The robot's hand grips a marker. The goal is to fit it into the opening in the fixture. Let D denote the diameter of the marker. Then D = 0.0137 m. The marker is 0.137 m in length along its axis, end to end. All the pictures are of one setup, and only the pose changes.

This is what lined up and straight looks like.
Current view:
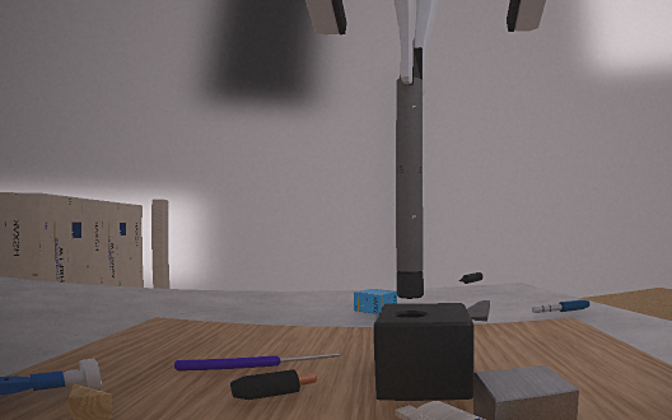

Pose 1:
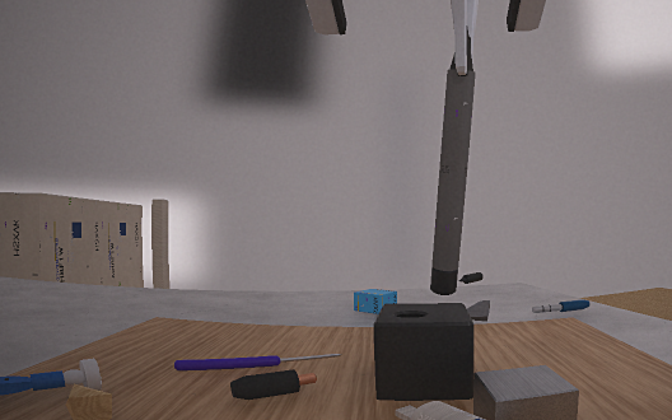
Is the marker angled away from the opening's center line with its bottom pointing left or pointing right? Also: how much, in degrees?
4 deg left

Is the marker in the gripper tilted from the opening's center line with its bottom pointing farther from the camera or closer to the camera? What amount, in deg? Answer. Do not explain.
14 deg farther
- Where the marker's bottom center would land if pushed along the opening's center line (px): [443, 311]

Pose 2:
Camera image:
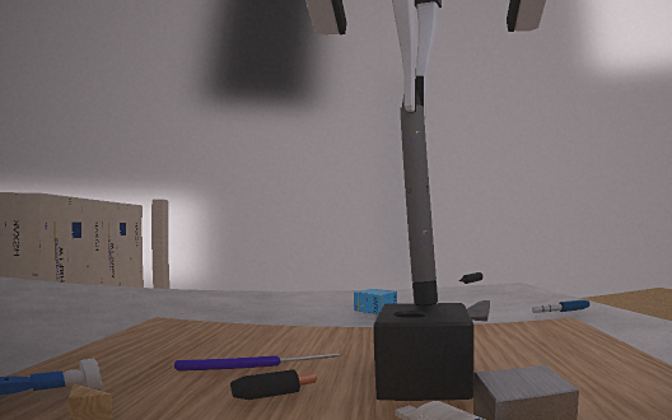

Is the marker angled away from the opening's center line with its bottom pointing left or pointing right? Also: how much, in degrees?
4 deg right

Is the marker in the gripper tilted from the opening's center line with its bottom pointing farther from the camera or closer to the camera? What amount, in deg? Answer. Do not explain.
1 deg closer
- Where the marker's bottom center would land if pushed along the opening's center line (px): [426, 305]

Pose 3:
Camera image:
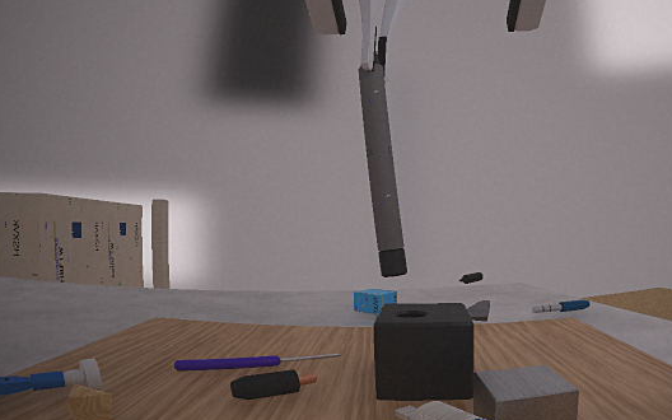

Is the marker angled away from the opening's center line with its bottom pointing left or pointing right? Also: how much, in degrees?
7 deg right

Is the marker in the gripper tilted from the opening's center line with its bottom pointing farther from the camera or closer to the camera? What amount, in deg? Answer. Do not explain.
2 deg closer
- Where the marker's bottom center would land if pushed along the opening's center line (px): [395, 312]

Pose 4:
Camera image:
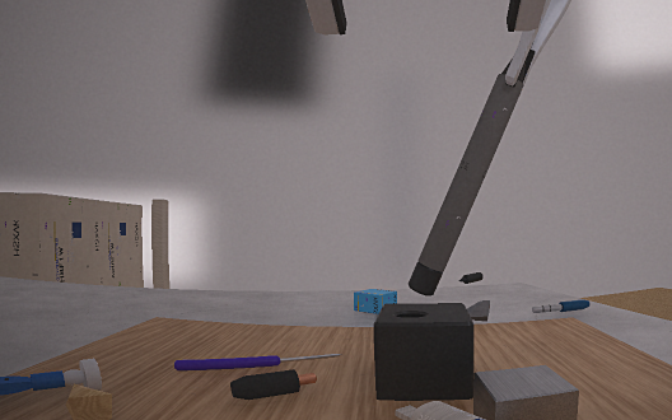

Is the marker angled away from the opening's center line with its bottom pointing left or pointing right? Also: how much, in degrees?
23 deg left

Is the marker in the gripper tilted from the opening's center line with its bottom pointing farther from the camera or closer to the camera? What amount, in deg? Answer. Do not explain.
7 deg farther
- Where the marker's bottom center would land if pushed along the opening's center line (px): [420, 317]

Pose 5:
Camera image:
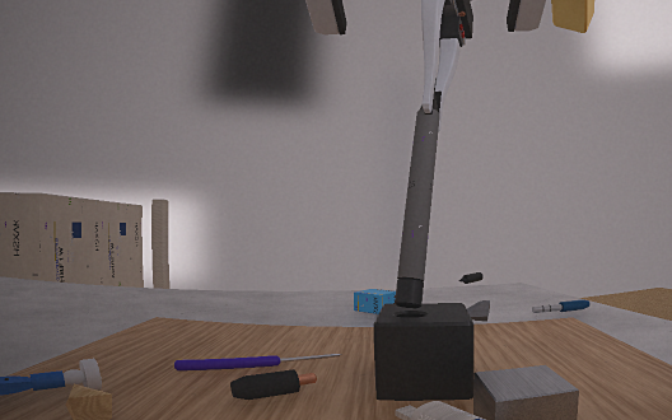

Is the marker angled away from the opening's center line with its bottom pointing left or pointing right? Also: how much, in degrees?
6 deg left

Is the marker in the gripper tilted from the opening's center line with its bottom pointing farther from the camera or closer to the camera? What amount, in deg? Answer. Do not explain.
18 deg closer
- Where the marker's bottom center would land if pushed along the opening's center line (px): [408, 315]
